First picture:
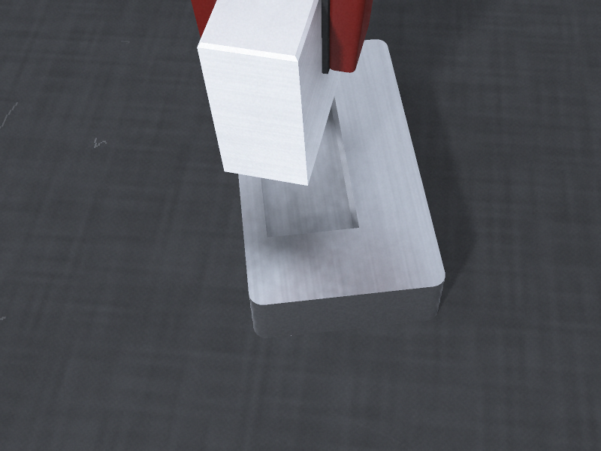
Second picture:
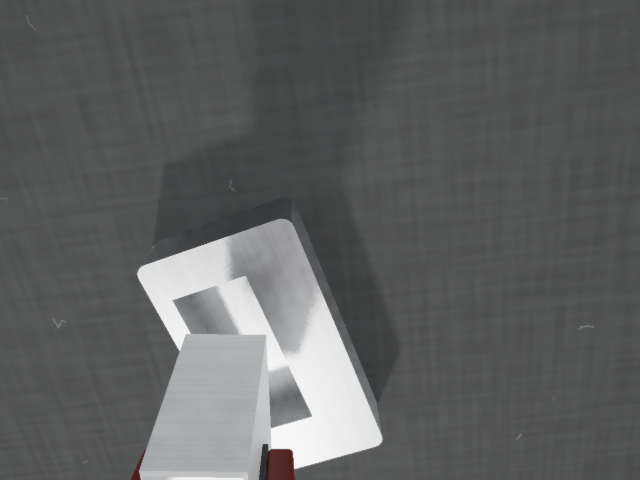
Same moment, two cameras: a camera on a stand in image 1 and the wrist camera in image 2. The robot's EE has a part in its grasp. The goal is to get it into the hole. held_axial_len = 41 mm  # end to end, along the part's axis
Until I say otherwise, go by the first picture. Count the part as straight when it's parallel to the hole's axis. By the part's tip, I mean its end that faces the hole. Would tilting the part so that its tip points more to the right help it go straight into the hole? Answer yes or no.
no
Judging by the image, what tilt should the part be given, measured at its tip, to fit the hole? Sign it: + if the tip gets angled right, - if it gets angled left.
-2°
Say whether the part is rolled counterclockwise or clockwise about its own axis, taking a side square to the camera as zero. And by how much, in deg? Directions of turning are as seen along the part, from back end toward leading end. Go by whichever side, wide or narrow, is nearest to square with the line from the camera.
18 deg clockwise
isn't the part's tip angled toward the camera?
no
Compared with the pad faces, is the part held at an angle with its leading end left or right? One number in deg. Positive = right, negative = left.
1
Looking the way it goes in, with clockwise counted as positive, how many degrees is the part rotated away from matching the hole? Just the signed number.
+20
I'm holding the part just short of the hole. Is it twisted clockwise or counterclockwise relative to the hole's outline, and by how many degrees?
Clockwise, 20 degrees.
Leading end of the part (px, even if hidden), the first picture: (293, 96)
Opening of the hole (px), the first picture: (301, 149)
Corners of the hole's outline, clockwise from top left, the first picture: (250, 82), (330, 74), (359, 227), (267, 237)
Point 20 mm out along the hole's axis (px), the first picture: (299, 96)
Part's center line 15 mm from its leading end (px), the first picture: (289, 53)
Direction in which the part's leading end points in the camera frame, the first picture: [0.05, 0.54, 0.84]
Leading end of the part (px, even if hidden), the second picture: (233, 408)
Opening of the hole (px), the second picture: (246, 361)
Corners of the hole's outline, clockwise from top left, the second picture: (172, 300), (245, 275), (312, 416), (246, 435)
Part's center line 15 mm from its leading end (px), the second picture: (224, 454)
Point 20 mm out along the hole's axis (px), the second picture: (238, 407)
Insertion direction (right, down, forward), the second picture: [0.00, -0.42, 0.91]
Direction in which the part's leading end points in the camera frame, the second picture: [0.01, -0.47, 0.88]
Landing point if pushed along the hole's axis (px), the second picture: (241, 362)
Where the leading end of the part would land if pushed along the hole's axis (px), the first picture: (295, 150)
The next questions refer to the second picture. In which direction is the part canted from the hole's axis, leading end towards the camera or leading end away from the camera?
Towards
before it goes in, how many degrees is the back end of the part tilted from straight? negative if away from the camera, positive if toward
-4°
